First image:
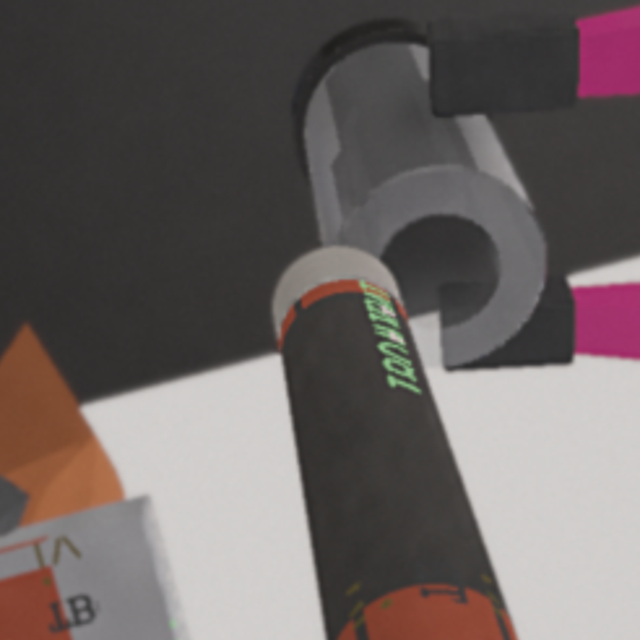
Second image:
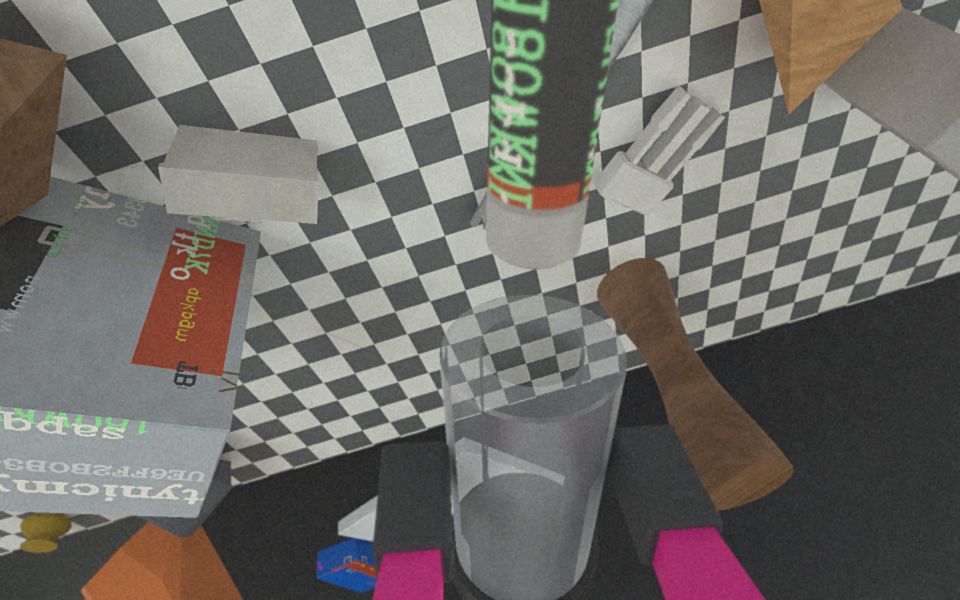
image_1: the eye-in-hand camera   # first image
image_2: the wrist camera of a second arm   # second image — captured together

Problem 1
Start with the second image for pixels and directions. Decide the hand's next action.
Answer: Shift the held marker 0.6 mm to the right and 11.4 mm toward the viewer. Then push it straight in.
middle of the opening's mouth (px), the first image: (439, 272)
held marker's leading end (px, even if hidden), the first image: (335, 302)
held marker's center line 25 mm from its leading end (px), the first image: (365, 423)
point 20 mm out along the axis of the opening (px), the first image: (469, 363)
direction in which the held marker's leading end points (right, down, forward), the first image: [-0.12, -0.50, 0.86]
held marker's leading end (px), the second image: (532, 246)
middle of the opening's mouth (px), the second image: (531, 348)
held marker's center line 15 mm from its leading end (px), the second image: (542, 136)
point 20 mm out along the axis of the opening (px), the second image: (539, 201)
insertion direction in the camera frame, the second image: [0.02, 0.79, 0.61]
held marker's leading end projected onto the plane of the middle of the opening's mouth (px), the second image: (530, 292)
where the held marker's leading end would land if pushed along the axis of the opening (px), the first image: (329, 269)
